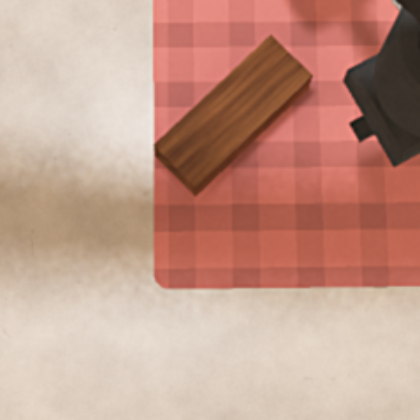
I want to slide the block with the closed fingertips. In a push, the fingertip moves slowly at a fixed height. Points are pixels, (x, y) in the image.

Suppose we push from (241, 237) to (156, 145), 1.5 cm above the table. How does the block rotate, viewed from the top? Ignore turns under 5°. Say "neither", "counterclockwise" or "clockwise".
clockwise
